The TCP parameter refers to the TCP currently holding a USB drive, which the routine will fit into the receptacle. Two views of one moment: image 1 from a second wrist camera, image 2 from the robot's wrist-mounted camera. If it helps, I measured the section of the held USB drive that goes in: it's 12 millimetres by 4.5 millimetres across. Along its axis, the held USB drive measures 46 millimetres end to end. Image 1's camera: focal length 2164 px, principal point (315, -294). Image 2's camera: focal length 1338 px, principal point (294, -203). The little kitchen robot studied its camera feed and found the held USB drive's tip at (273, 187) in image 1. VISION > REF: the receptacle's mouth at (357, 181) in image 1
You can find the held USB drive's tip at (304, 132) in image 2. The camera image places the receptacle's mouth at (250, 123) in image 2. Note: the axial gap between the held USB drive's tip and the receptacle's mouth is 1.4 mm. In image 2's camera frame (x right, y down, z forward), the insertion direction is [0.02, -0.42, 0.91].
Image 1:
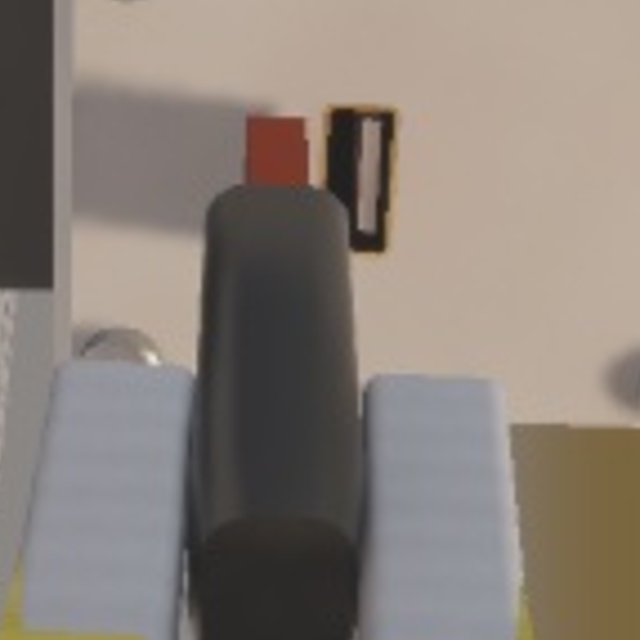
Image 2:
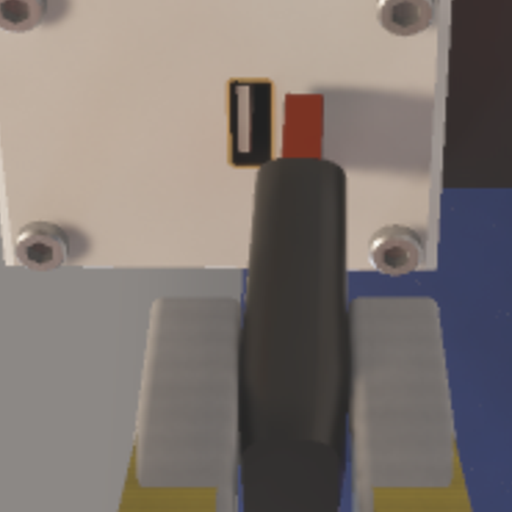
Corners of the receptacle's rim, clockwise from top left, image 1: (329, 107), (394, 110), (385, 253), (321, 251)
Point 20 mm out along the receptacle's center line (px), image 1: (364, 344)
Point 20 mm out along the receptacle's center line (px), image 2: (242, 244)
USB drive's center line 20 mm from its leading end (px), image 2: (299, 262)
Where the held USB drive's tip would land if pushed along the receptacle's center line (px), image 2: (304, 125)
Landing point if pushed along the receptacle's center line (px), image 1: (274, 177)

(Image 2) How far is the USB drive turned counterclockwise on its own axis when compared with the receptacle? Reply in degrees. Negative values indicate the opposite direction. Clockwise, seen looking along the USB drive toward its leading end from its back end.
0

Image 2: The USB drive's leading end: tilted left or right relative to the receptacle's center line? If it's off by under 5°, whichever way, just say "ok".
ok

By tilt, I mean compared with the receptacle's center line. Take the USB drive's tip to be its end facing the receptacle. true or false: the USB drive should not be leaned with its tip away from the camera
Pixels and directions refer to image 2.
false

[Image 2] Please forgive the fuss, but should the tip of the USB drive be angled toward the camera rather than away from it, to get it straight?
No
